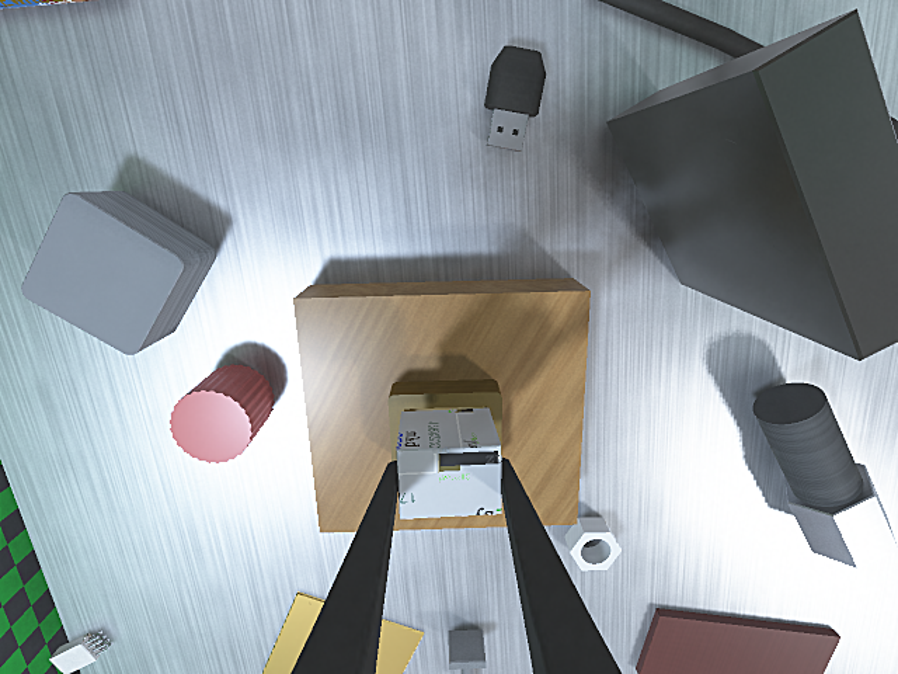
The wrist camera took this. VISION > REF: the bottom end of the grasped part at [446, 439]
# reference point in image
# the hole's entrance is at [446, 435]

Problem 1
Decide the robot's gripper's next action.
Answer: Swing the grasped part's tail end 4° farther from the camera, pivoting on its leading end. Shift the grasped part 7.4 mm farther from the camera. Then push it straight in.
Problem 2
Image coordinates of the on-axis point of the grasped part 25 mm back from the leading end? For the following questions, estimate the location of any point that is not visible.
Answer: [449, 482]
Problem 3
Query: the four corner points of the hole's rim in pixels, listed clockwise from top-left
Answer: [404, 409], [486, 406], [486, 460], [407, 463]
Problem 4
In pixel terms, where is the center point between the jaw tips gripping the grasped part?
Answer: [448, 464]
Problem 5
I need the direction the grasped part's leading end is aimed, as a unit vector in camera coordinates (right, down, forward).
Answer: [-0.05, -0.21, 0.98]
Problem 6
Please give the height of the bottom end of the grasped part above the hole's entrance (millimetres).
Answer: 15.8 mm
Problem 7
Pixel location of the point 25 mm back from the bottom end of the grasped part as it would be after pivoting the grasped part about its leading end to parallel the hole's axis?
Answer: [447, 488]
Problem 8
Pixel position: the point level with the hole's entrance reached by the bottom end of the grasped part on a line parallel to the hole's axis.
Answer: [445, 415]
